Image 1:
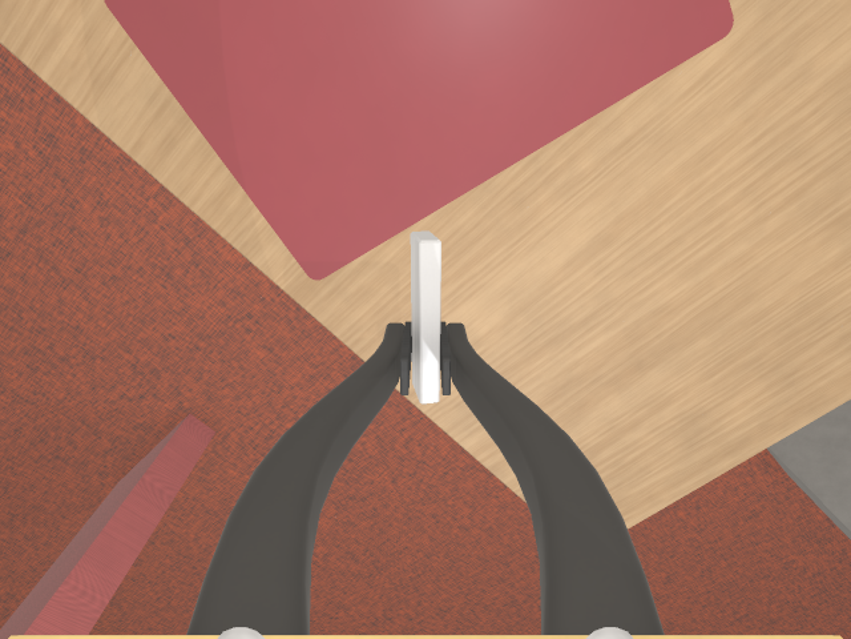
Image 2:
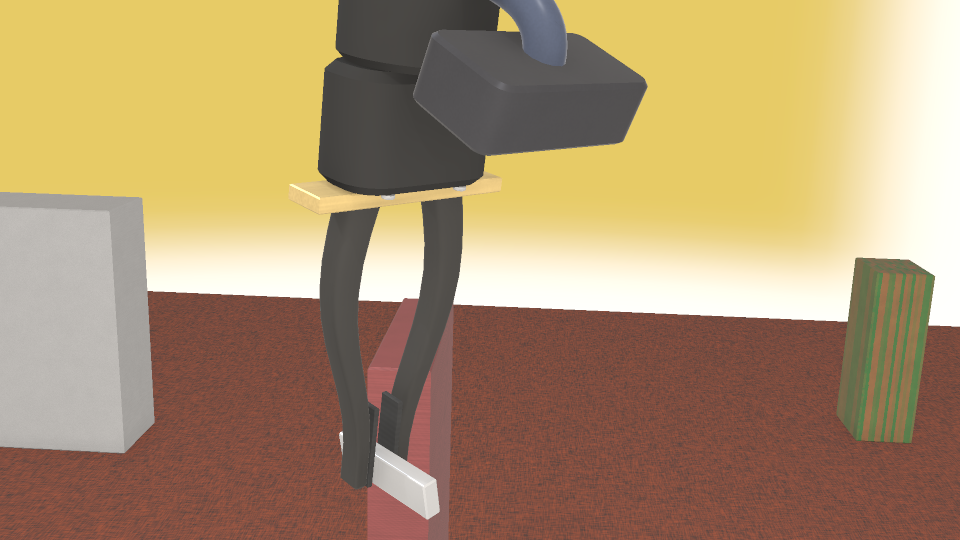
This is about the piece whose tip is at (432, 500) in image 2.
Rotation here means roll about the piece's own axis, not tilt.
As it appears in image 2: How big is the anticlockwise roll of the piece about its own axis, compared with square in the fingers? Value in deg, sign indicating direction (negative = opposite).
11.9

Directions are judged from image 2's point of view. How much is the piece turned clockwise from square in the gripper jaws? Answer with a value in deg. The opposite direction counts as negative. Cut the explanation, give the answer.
-11.9

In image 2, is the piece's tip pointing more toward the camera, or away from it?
Toward

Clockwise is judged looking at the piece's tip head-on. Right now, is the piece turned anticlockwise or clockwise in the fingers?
Anticlockwise
